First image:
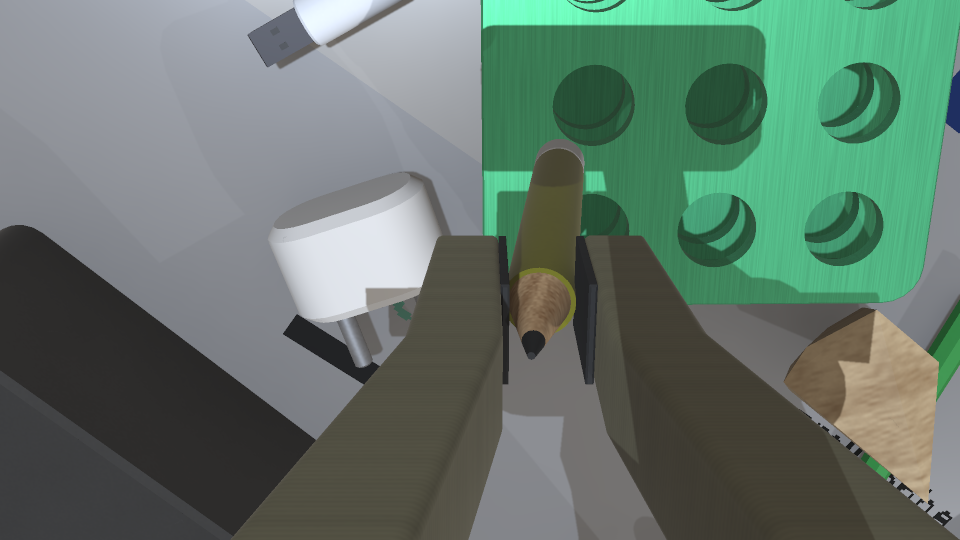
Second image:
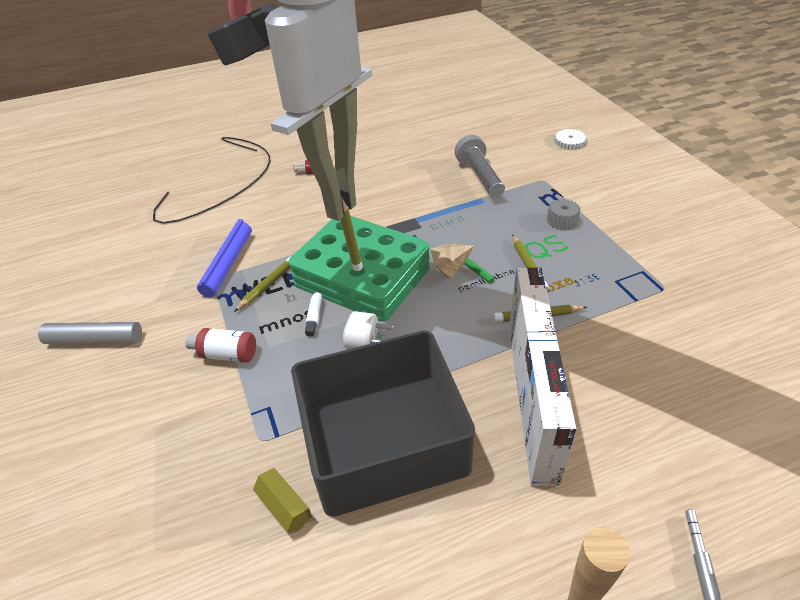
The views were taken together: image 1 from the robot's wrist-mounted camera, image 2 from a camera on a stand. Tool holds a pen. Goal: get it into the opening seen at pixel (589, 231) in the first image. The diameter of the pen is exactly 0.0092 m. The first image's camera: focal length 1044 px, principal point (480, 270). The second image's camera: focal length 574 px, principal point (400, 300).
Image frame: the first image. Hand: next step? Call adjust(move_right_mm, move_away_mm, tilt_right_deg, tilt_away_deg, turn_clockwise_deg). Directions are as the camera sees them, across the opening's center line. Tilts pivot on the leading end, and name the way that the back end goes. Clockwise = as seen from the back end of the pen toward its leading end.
adjust(1.7, 19.7, 6, 2, 0)
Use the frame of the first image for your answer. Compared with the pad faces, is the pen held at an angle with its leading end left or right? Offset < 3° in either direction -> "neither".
Right
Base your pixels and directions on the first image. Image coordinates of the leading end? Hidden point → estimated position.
(560, 161)
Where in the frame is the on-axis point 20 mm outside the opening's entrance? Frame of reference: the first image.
(600, 265)
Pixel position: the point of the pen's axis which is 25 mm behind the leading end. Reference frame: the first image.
(554, 198)
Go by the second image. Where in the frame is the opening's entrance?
(380, 279)
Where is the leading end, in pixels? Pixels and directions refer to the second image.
(357, 268)
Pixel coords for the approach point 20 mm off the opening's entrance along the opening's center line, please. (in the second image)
(378, 263)
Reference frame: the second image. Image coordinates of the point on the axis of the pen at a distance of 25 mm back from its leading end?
(353, 248)
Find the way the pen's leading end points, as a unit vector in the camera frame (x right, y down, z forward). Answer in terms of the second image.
[0.12, 0.64, 0.76]
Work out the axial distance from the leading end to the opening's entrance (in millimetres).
12.7
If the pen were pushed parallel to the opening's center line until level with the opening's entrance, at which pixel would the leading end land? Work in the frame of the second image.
(359, 278)
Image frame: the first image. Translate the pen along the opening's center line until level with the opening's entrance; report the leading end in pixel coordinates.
(555, 145)
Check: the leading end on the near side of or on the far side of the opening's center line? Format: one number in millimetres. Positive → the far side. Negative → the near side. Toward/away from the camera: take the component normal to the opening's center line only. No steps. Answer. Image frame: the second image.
+5.4
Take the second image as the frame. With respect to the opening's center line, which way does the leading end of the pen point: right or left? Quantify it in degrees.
4° right
